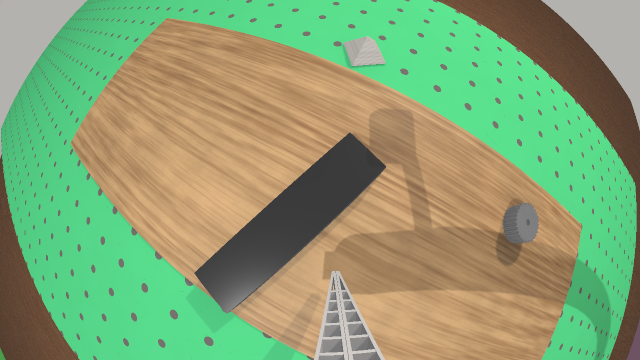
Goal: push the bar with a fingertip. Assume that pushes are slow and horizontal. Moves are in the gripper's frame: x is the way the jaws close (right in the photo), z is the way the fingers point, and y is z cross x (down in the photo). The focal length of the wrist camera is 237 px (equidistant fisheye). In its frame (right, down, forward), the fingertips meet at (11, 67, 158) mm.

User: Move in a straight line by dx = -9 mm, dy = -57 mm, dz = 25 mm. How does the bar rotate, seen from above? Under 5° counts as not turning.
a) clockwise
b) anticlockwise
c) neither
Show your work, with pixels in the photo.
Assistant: The push goes from (335, 274) to (320, 189).
In the photo, it goes mostly up.
The center of mass is at (290, 224).
The push's line passes right of the center of mass.
Pushing up, right of the center of mass, turns it counterclockwise.
Answer: b

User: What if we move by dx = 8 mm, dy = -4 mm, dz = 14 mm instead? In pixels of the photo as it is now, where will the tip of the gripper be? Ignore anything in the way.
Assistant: (345, 261)

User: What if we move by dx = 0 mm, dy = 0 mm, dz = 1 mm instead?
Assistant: (335, 274)
